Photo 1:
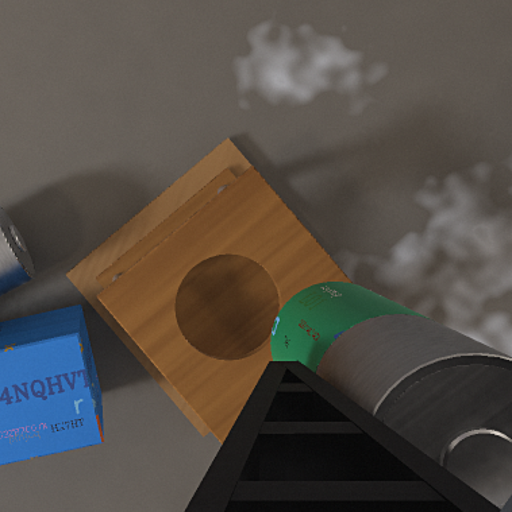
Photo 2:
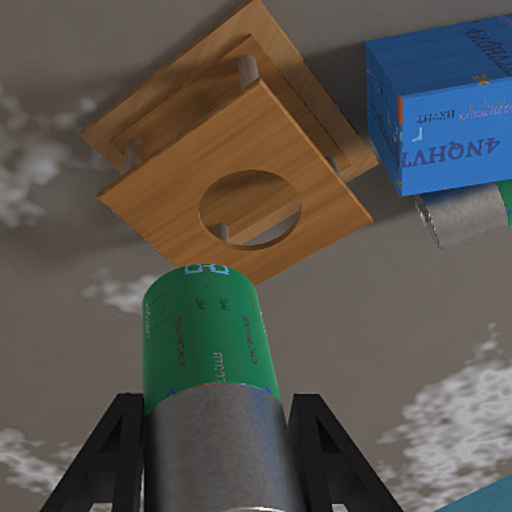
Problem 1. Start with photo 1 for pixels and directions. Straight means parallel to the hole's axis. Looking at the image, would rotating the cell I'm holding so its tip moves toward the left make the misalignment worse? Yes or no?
No
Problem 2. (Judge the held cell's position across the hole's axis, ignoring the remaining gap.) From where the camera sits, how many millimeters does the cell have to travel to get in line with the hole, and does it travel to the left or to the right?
13.7 mm, to the left
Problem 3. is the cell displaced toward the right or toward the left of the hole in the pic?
toward the right
